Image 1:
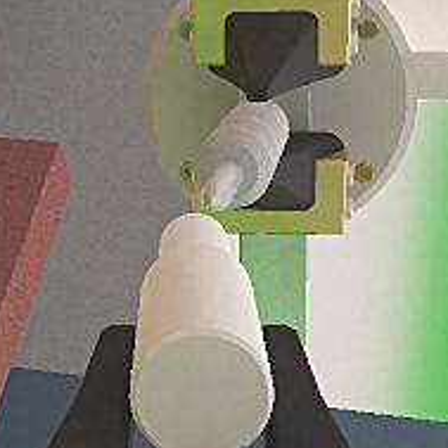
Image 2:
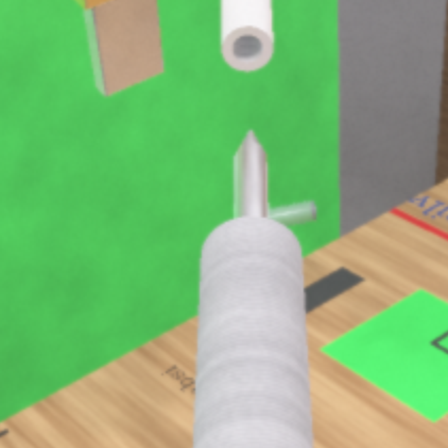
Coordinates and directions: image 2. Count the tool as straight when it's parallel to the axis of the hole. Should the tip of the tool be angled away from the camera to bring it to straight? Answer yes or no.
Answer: no

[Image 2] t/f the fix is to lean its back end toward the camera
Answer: false

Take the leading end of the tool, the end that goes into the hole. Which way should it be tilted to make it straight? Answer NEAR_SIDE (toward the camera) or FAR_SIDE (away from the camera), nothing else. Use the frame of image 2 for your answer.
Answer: NEAR_SIDE

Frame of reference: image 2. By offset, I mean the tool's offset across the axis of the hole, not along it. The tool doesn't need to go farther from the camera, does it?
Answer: Yes, it does.
